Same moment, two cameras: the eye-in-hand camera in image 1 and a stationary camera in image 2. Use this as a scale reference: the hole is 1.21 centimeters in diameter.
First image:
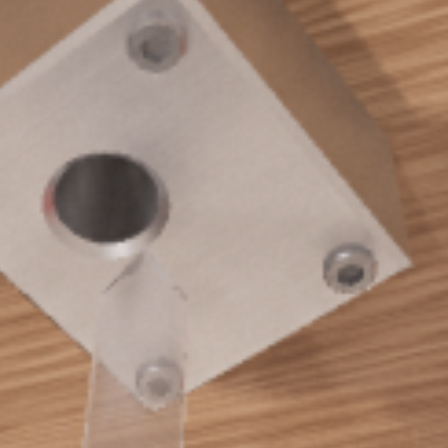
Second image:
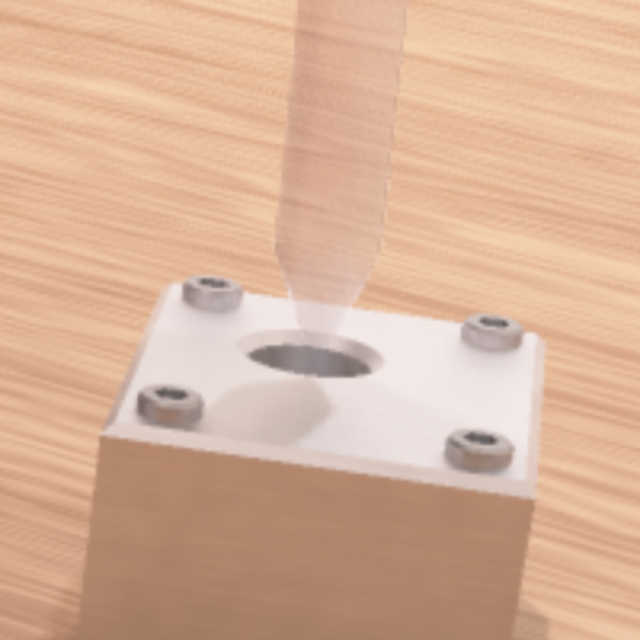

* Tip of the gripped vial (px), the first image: [147, 258]
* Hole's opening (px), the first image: [106, 206]
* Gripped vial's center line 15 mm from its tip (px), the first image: [140, 345]
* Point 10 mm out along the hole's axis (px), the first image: [104, 261]
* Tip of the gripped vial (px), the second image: [317, 342]
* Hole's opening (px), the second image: [310, 353]
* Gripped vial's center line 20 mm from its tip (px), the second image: [339, 135]
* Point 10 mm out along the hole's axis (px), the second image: [324, 254]
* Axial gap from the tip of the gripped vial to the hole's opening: 3 mm
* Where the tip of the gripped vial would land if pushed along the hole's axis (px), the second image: [312, 374]
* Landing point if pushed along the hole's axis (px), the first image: [147, 241]
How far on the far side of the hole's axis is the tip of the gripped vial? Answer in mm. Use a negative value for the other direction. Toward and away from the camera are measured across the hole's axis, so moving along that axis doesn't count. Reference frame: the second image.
-7
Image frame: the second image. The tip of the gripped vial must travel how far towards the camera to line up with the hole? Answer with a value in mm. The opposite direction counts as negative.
-7
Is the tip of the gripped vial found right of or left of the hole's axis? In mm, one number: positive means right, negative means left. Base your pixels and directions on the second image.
0
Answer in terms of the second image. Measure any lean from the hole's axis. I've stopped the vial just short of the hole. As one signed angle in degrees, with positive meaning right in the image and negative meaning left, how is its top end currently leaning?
-2°
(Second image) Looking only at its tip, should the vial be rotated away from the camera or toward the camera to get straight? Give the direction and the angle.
Away from the camera, 2°
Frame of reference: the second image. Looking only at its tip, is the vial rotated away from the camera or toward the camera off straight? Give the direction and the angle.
Toward the camera, 2°
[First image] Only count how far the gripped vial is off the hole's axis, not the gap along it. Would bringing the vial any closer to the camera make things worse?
No
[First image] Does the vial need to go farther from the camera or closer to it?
Closer to the camera, by 5 mm.
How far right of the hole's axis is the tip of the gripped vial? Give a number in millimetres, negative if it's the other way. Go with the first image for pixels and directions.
+5
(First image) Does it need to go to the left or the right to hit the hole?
left
